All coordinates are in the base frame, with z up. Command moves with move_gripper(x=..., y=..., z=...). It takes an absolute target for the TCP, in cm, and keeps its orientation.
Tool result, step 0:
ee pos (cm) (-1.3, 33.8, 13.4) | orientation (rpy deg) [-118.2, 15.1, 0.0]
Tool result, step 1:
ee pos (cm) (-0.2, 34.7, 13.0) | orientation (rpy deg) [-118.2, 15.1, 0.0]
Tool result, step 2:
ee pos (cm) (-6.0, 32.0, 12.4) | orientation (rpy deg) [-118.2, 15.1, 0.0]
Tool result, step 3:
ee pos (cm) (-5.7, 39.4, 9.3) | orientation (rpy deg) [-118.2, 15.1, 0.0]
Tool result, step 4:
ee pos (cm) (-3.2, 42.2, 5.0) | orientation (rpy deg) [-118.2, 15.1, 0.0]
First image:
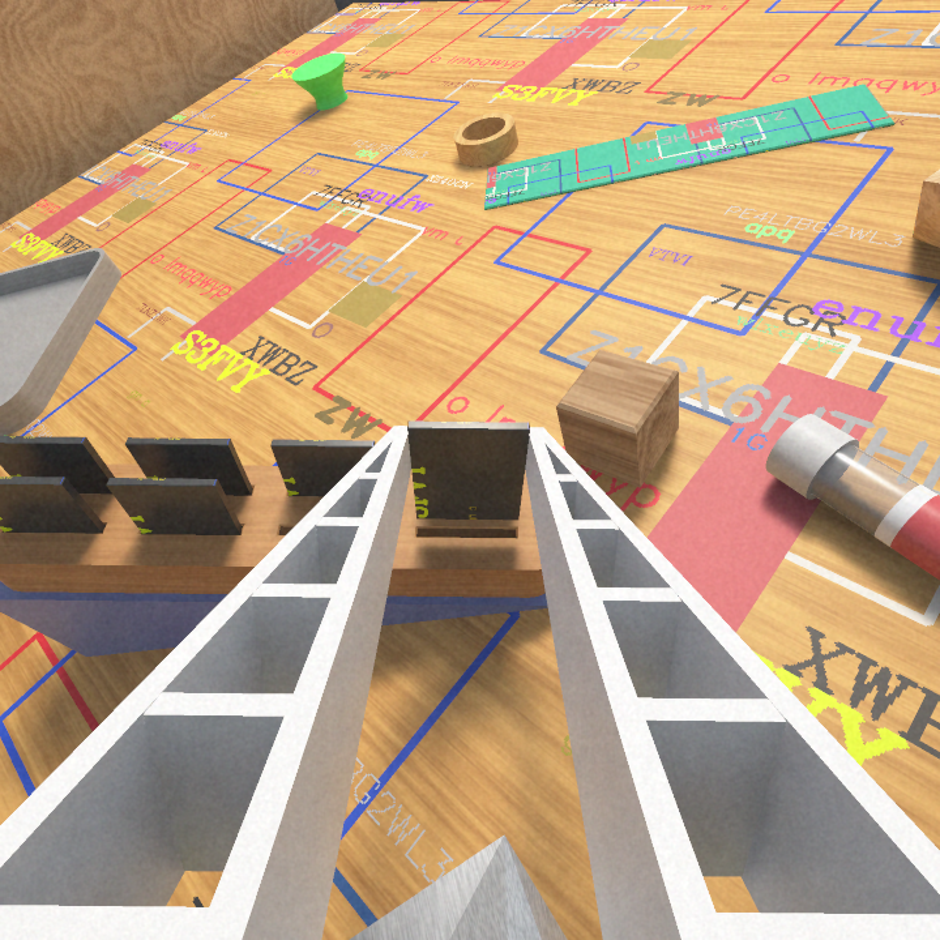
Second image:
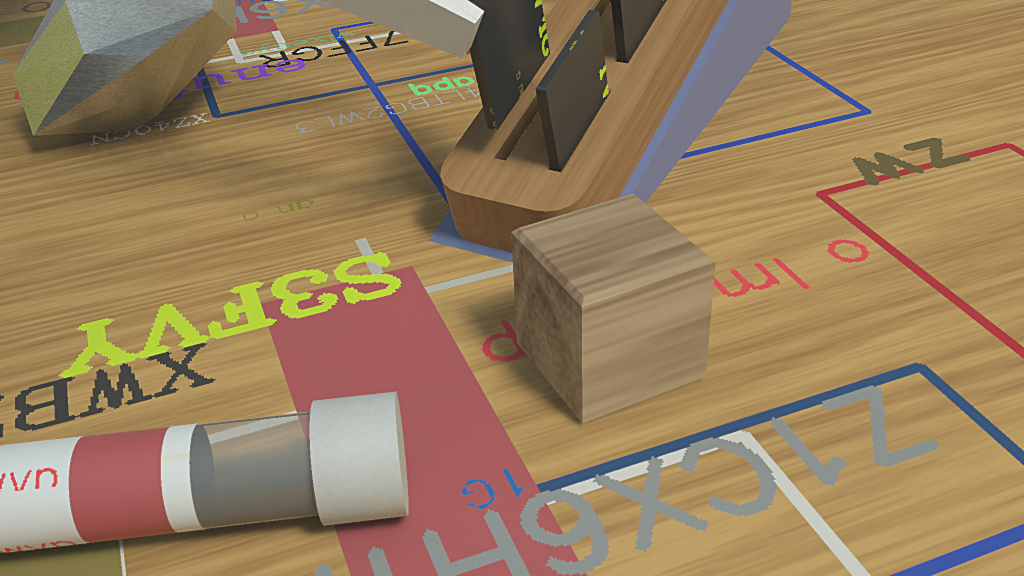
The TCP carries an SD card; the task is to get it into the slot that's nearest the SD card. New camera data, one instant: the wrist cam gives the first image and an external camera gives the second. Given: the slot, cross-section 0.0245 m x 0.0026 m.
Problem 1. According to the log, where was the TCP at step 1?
(-0.2, 34.7, 13.0)
